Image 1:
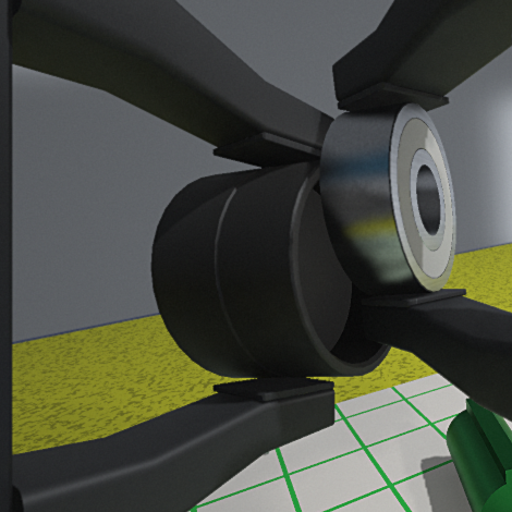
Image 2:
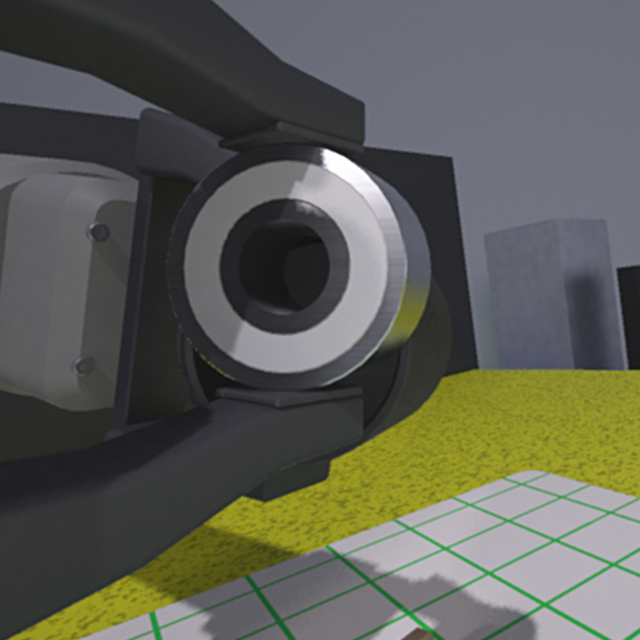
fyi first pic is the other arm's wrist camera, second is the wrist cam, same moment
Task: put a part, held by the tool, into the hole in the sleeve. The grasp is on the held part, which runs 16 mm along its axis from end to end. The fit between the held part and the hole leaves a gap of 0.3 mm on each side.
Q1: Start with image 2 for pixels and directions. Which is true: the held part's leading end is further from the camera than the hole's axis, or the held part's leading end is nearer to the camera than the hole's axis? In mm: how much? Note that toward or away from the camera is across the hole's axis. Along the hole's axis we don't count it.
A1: 7.7 mm nearer
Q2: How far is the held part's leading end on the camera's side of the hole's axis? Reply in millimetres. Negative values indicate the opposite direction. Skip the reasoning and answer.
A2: 7.7
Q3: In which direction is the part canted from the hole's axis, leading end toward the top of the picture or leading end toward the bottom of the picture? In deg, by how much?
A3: 0°
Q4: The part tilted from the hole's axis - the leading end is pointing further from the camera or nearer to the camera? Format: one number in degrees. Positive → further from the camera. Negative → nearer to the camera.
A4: 1
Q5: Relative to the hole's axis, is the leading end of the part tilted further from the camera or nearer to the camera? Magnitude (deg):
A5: 1° further
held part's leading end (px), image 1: (371, 206)
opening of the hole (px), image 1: (360, 268)
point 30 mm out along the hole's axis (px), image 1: (479, 259)
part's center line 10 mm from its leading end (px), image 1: (407, 202)
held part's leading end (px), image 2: (323, 271)
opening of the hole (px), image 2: (291, 343)
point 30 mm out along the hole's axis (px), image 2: (190, 355)
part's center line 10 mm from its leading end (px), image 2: (299, 268)
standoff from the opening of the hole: 0.9 mm
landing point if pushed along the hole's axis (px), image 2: (325, 272)
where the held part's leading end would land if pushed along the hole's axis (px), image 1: (367, 207)
